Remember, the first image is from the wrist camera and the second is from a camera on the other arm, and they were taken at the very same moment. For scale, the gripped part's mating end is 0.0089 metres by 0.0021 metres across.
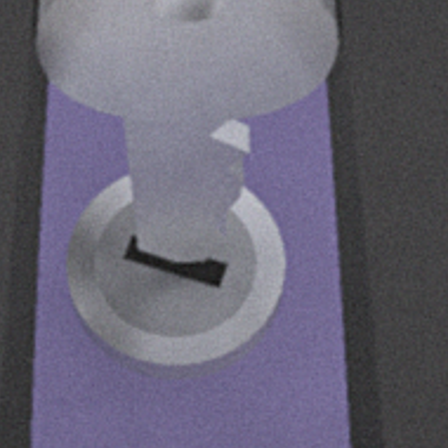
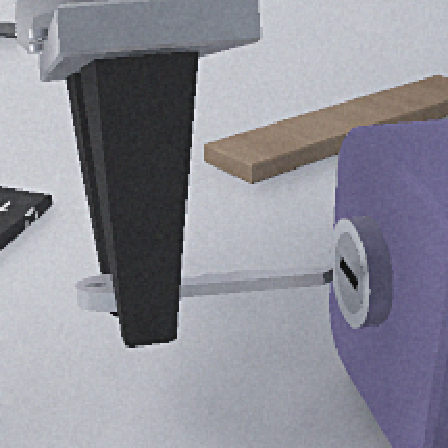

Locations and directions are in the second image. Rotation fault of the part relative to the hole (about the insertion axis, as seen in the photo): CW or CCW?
CCW
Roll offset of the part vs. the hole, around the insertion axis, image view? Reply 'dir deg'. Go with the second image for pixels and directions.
ccw 19
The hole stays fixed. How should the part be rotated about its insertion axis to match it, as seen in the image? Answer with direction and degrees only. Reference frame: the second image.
clockwise 19 degrees
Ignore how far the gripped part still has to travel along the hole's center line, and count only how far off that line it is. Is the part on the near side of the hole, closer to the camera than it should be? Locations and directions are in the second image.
No
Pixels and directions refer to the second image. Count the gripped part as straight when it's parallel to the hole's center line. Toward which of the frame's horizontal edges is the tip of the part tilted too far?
Toward the bottom edge
